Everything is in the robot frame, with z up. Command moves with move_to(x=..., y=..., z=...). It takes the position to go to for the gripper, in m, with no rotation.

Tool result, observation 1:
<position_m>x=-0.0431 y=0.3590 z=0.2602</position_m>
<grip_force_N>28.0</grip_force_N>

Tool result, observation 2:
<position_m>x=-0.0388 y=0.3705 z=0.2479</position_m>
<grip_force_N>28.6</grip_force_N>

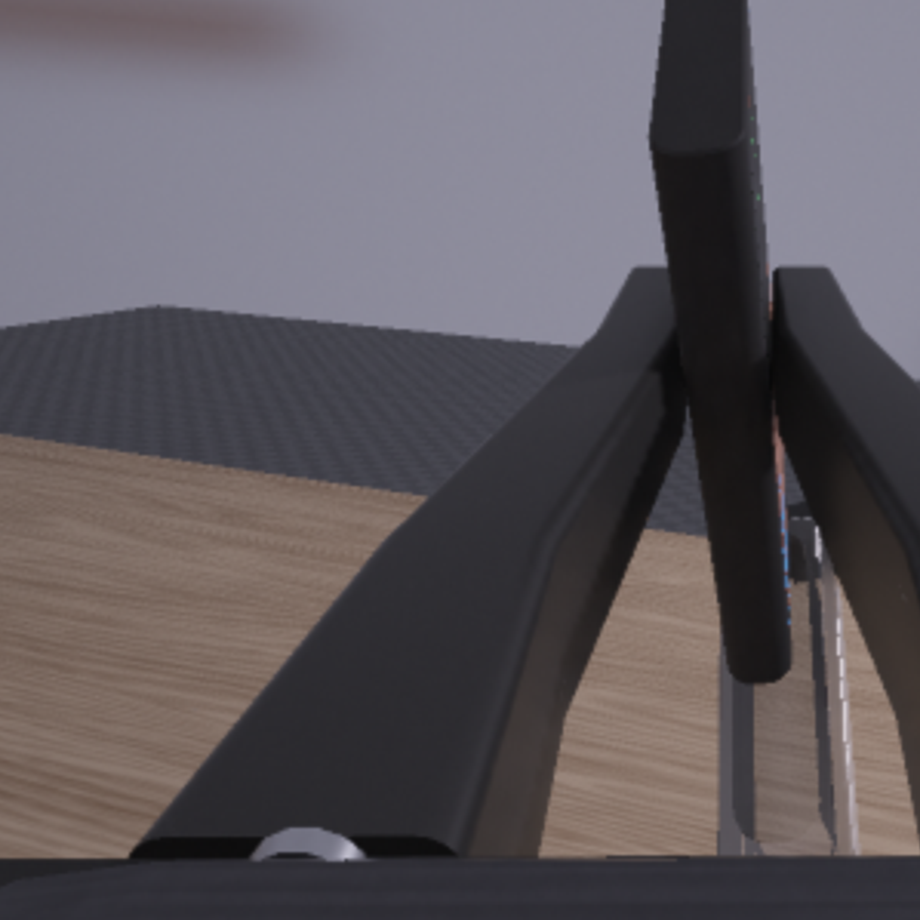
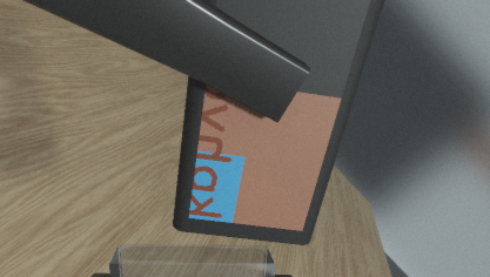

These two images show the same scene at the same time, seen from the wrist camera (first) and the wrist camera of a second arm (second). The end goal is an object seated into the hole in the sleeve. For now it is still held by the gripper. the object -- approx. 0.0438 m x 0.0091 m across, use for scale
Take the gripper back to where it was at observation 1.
move_to(x=-0.0431, y=0.3590, z=0.2602)
